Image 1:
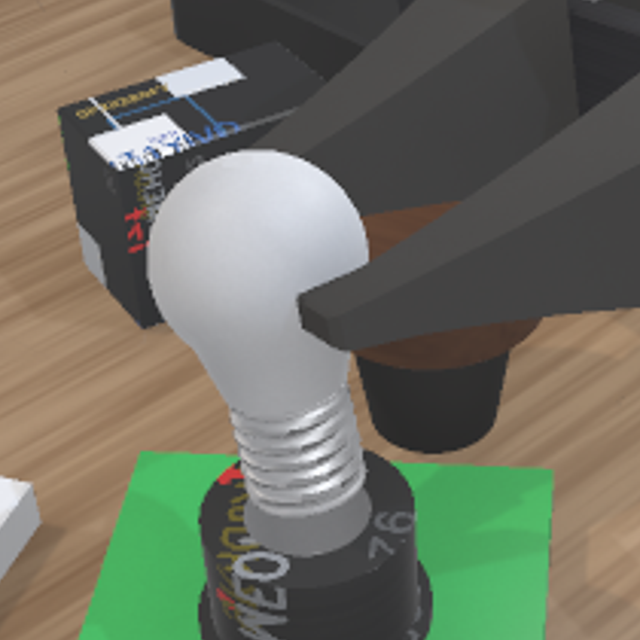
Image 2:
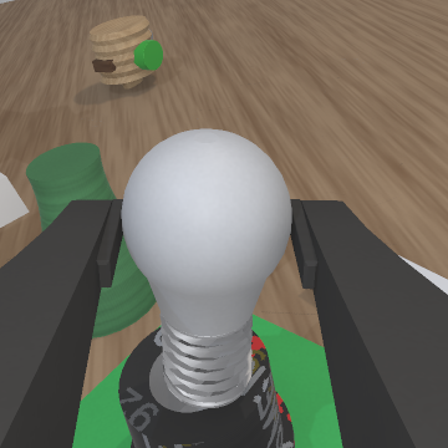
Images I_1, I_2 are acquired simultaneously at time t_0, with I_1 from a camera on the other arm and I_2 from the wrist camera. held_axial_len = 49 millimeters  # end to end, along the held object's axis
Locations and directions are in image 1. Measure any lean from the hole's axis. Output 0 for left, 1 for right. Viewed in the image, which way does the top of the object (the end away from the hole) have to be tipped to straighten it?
1

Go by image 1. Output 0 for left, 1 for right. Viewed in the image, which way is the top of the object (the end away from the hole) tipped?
0

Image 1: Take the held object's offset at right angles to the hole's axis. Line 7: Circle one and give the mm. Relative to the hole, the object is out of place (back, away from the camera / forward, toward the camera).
Back, away from the camera, 3.6 mm

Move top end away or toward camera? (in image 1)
toward
